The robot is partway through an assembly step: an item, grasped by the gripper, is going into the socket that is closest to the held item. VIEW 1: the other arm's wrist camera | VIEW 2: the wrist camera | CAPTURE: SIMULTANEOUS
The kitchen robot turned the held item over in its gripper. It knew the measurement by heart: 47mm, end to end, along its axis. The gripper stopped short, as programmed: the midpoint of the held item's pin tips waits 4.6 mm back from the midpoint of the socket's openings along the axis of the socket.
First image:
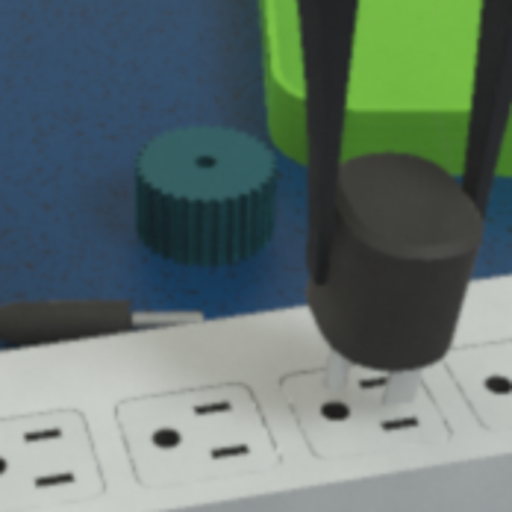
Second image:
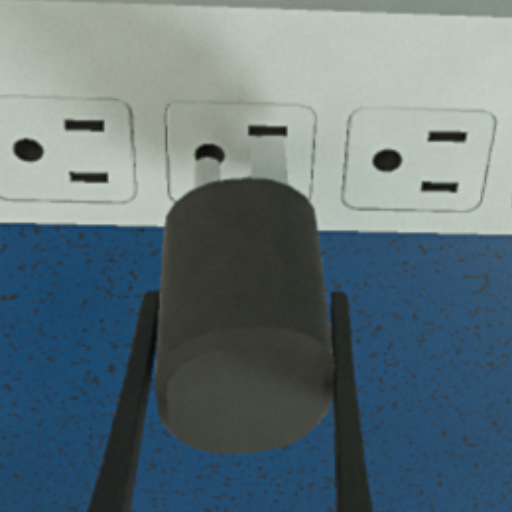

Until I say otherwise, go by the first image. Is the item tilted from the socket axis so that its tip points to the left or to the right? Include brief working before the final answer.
Tip at (361, 382)
30 mm back along its center line: (389, 267)
If it were straight, that would be at (371, 260)
The difference has a component of 18.4 px to the right
At about 5.44 px/mm, that's 18.4 / 5.44 = 3.4 mm
Its tail end leans asin(3.4 / 30) = 7° that way, so its tip points to the left
Answer: Left

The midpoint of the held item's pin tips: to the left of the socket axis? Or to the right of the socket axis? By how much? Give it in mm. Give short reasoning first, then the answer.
Tip at (361, 382), socket at (363, 406)
Gap along the axis ≈ 4.6 mm
Pushed straight in, it lands at (360, 399)
Its miss has a component of 4.3 px to the left
Scale that way ≈ 5.12 px/mm
Offset = 4.3 / 5.12 = 0.8 mm
Answer: 0.8 mm left

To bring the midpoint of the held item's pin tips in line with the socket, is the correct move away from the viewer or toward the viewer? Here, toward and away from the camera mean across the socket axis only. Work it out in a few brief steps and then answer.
The first image: tip at (361, 382), socket at (363, 406)
The second image: tip at (239, 163), socket at (240, 156)
Let g be the gap along the axis, d the offset away from the first image's camera, and s the offset to the right in the first image
s ≈ -0.8 mm
In the first image it looks 4.7 mm out along the axis: 0.75 g + 0.66 d = 4.7
In the second image it looks 1.3 mm out along the axis: 0.65 g - 0.72 d + 0.25 s = 1.3
Solving: g = 4.5 mm, d = 2.0 mm
Answer: Toward

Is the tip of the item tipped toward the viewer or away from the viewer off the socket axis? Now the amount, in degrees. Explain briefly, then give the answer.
If it were straight, the item would be seen about 50° from end-on
It's seen about 47° from end-on
Its tail end leans 50 - 47 = 3° toward the viewer, so its tip points away from the viewer
Answer: 3° away

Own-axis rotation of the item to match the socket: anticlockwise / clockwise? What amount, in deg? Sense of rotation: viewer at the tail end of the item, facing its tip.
1° clockwise
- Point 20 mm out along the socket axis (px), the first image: (370, 327)
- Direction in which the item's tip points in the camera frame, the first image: [-0.07, 0.80, 0.60]
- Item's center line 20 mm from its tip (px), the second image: (241, 250)
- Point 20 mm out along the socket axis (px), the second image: (233, 232)
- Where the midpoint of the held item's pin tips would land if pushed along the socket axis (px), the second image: (240, 147)
